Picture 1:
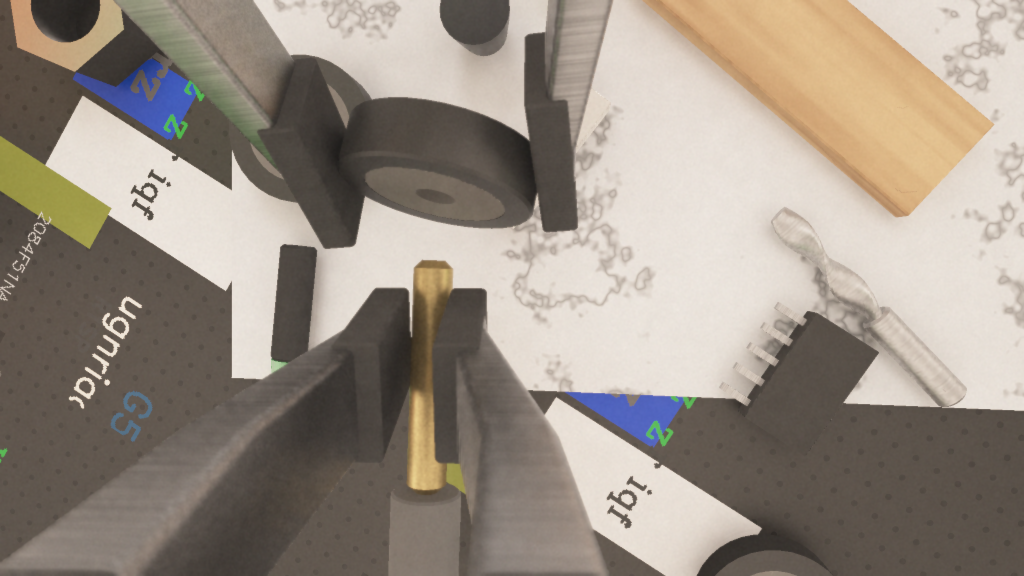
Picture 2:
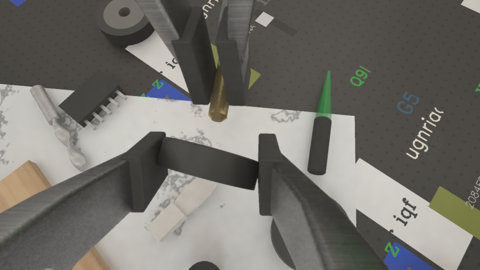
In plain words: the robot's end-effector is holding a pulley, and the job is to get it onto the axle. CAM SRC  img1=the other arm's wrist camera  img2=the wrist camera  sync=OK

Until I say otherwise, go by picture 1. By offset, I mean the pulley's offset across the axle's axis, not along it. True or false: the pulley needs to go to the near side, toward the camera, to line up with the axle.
True
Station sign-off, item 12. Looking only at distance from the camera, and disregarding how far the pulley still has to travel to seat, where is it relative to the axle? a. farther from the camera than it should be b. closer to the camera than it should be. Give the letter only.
a
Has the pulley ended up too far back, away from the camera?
Yes
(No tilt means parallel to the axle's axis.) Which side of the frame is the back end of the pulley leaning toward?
Right
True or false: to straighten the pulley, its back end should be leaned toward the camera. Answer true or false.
true
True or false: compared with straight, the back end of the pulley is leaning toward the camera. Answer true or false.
false
